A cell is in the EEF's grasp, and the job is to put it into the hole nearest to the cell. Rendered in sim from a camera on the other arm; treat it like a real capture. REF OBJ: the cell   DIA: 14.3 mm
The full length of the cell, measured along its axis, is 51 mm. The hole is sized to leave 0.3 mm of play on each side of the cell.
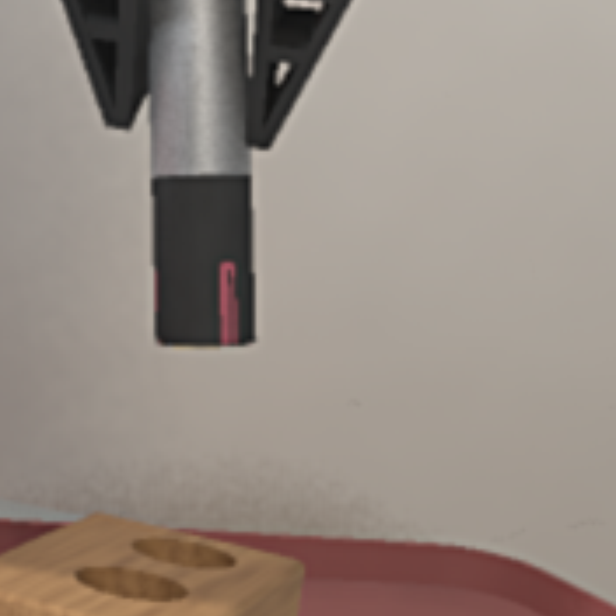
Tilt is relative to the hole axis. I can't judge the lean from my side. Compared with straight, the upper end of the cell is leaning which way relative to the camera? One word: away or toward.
away

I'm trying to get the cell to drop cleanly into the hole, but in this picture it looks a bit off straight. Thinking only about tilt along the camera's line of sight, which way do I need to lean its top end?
Toward the camera

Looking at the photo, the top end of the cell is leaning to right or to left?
left

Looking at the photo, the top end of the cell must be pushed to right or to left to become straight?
right

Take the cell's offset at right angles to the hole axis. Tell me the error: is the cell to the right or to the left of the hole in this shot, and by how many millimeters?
To the left, 1 millimeter

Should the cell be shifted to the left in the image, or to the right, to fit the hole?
It should be shifted to the right.

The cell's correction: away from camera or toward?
Toward the camera.

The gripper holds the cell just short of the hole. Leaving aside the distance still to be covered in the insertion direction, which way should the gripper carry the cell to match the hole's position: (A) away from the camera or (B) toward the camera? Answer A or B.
B
